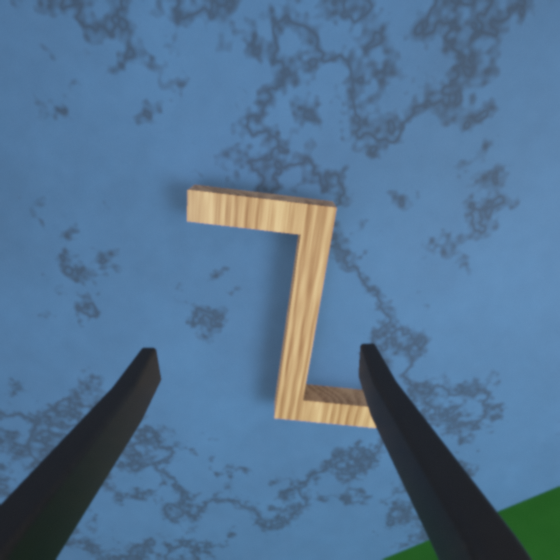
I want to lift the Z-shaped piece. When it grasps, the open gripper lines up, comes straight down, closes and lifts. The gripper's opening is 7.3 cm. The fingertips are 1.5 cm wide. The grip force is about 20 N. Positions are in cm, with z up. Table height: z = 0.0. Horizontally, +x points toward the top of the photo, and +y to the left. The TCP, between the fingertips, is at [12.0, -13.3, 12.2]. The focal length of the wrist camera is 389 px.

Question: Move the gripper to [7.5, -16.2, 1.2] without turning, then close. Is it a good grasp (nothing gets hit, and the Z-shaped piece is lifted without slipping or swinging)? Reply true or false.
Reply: true

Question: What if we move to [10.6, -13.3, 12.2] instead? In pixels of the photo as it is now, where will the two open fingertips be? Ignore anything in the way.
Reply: [165, 395] and [358, 392]

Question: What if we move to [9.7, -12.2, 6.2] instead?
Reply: [177, 335] and [315, 332]

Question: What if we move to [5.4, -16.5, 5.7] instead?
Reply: [260, 395] and [386, 392]
